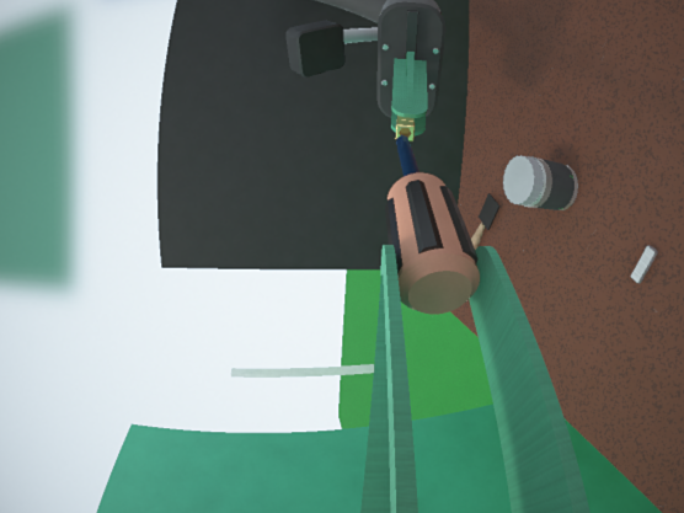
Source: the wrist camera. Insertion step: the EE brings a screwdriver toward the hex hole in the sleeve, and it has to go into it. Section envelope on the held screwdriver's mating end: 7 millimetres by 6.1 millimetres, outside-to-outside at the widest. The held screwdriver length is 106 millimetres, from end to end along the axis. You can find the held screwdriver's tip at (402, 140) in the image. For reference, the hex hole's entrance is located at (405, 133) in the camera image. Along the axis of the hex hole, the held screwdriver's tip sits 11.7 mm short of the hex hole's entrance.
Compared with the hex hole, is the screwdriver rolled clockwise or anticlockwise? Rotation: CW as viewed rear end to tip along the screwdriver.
Clockwise
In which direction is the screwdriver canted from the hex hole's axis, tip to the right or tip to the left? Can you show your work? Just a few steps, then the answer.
Tip at (402, 140)
50 mm back along its center line: (414, 187)
If it were straight, that would be at (400, 185)
The difference has a component of 14.8 px to the right
At about 2.52 px/mm, that's 14.8 / 2.52 = 5.9 mm
Its rear end leans asin(5.9 / 50) = 7° that way, so its tip points to the left
Answer: Left
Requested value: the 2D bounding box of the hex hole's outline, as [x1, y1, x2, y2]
[398, 127, 411, 138]
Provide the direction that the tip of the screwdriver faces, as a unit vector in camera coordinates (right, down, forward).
[0.00, -0.65, 0.76]
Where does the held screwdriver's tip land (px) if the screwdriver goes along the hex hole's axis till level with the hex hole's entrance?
(402, 133)
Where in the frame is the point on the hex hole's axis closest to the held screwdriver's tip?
(404, 140)
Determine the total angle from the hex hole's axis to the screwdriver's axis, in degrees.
7
